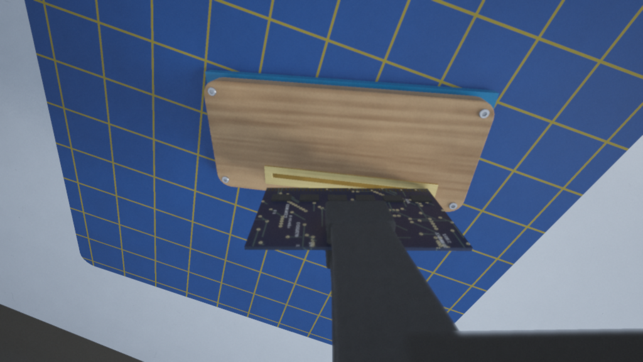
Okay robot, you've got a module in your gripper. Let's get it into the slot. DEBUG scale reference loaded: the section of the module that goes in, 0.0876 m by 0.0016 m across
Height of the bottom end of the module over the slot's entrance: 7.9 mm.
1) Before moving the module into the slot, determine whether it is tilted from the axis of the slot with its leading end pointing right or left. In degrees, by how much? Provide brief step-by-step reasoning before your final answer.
Leading end at [347, 189]
10 mm back along its center line: [349, 197]
If it were straight, that would be at [345, 199]
The difference has a component of 2.8 px right
At about 1.95 px/mm, that's 2.8 / 1.95 = 1.4 mm
Its back end leans asin(1.4 / 10) = 8° that way, so its leading end points left
Answer: left, 8 degrees

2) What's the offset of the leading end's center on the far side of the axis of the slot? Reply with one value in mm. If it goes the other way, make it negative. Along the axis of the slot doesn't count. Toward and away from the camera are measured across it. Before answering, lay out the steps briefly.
Leading end at [347, 189], slot at [347, 184]
Gap along the axis ≈ 7.9 mm
Pushed straight in, it lands at [348, 181]
Its miss has a component of 2.5 px towards the camera
Scale that way ≈ 1.5 px/mm
Offset = 2.5 / 1.5 = 1.7 mm
Answer: -1.7

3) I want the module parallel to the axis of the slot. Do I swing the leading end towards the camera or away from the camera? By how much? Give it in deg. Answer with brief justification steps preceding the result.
Leading end at [347, 189]
10 mm back along its center line: [349, 197]
If it were straight, that would be at [345, 199]
The difference has a component of 1.8 px towards the camera
At about 1.61 px/mm, that's 1.8 / 1.61 = 1.1 mm
Its back end leans asin(1.1 / 10) = 6° that way, so its leading end points away from the camera
Answer: towards, 6 degrees

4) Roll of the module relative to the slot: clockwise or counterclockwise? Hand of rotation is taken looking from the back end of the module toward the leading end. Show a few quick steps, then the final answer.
Across its leading end, its midline runs from [270, 188] to [423, 189]
Matched to the slot, that would run from [270, 186] to [422, 192]
So it's rolled about 2° counterclockwise
Answer: counterclockwise

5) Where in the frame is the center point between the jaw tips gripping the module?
[354, 223]

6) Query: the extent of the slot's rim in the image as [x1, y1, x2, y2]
[274, 173, 425, 195]

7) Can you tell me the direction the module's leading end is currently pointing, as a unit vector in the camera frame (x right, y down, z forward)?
[0.00, -0.42, 0.91]
